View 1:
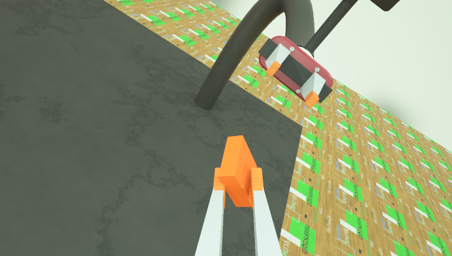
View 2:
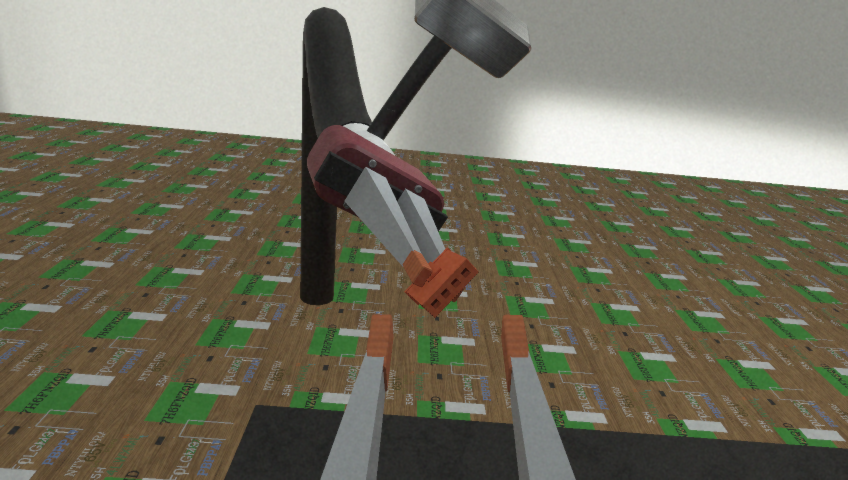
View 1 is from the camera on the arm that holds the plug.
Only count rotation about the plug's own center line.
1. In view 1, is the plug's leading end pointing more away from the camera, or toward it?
away
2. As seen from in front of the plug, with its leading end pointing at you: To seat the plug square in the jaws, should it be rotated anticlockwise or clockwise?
anticlockwise
